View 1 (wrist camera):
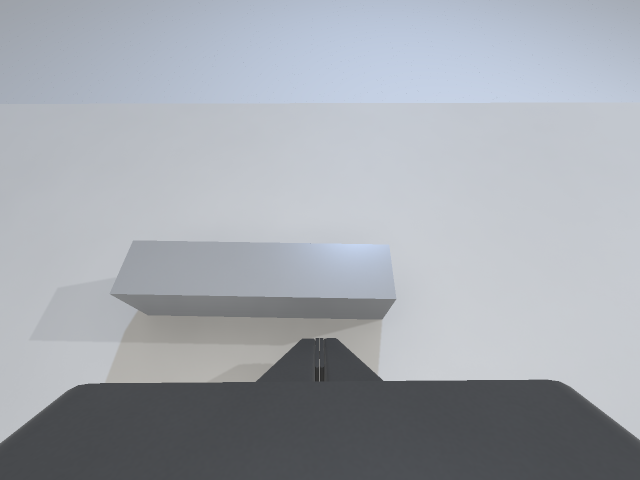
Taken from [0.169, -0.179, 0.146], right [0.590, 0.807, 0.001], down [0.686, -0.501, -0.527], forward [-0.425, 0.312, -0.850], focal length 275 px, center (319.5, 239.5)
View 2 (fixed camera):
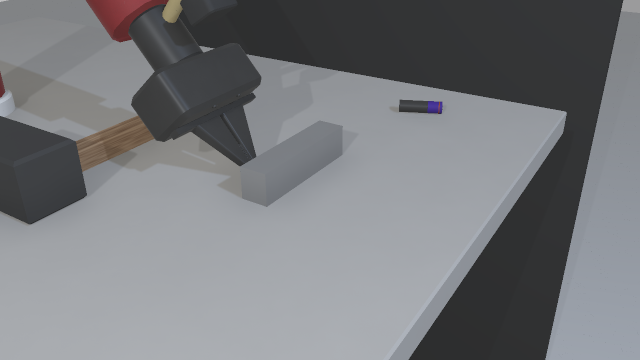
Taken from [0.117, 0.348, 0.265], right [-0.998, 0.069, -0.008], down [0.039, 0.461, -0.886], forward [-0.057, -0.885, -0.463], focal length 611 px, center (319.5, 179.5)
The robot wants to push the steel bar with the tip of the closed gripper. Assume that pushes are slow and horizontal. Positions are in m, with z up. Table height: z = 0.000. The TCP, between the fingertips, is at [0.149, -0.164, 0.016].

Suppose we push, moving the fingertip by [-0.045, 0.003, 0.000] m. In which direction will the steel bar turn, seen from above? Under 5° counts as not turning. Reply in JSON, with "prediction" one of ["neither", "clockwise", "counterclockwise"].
{"prediction": "counterclockwise"}
